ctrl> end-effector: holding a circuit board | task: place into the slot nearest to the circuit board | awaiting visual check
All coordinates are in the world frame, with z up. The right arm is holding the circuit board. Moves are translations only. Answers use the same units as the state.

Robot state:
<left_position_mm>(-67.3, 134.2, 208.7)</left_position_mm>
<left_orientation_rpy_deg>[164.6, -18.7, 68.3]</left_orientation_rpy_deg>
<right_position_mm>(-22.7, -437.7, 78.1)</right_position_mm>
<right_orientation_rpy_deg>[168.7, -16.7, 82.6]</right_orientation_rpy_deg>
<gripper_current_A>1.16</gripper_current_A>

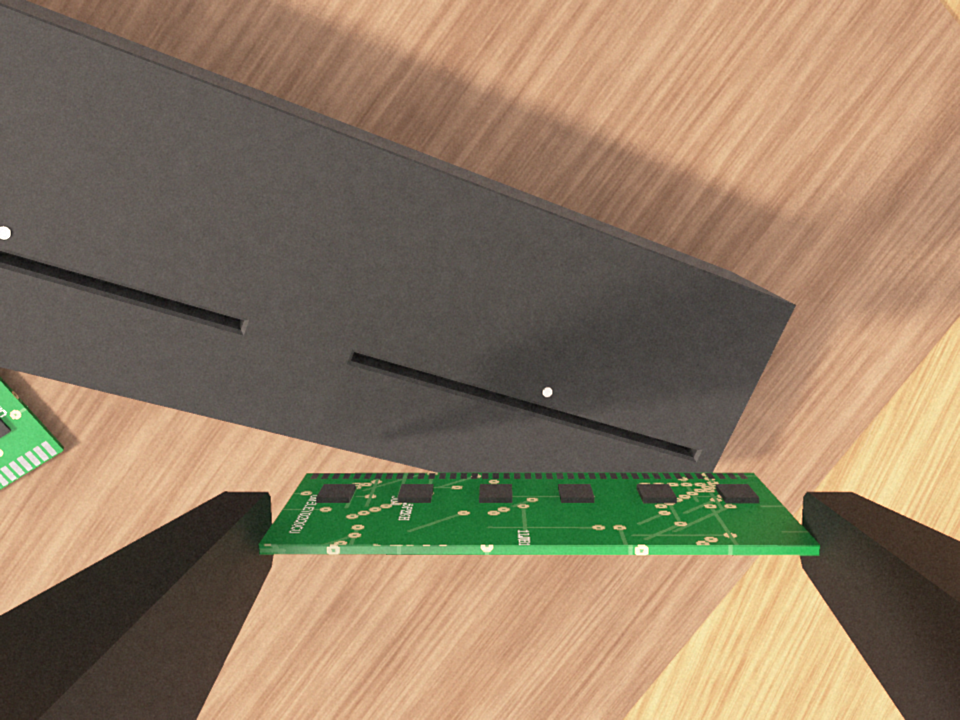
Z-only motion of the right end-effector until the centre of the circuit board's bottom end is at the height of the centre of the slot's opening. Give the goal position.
(-22.7, -437.7, 54.5)
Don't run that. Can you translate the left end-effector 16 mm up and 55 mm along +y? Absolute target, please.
(-67.3, 189.2, 224.7)
